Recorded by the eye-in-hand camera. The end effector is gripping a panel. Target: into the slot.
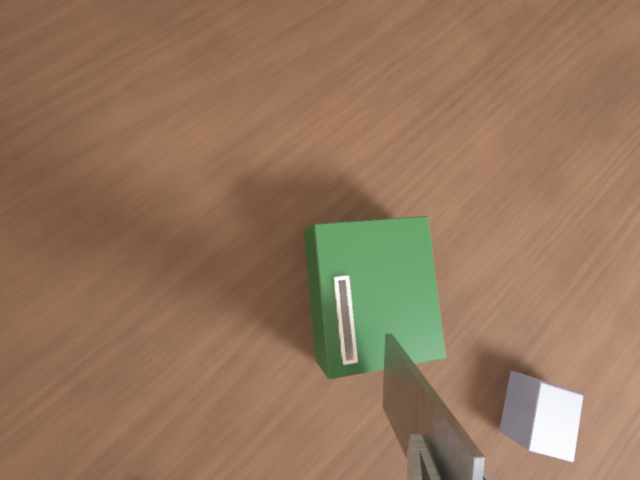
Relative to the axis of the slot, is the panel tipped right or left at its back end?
Left

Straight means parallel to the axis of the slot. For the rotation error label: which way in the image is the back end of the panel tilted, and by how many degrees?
Left, 5.1°

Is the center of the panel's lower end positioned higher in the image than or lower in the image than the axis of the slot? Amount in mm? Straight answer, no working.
Lower, 22 mm

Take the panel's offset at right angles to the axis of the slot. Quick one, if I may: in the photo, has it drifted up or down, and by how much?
Down, 22 mm

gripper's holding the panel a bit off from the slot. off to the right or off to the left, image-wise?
to the right

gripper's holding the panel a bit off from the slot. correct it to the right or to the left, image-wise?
to the left

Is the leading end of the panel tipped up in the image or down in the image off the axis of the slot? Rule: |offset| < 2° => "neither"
Up

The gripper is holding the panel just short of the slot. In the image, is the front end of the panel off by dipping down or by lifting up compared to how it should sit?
up

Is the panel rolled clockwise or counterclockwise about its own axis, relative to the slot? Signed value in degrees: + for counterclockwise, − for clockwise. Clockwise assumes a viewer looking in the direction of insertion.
-3.1

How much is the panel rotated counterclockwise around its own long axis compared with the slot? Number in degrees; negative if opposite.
-3.1

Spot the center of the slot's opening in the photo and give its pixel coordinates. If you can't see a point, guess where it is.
(346, 319)

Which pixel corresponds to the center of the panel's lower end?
(386, 370)

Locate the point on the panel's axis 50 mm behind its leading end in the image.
(444, 470)

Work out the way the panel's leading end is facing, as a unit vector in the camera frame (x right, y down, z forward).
[-0.11, -0.16, 0.98]

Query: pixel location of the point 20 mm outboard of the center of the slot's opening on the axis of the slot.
(361, 327)

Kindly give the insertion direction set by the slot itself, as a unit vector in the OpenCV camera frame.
[-0.21, 0.11, 0.97]

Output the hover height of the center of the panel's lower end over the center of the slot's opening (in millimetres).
6 mm

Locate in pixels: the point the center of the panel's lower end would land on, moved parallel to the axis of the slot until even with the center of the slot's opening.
(381, 366)

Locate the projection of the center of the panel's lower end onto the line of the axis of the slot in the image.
(350, 321)
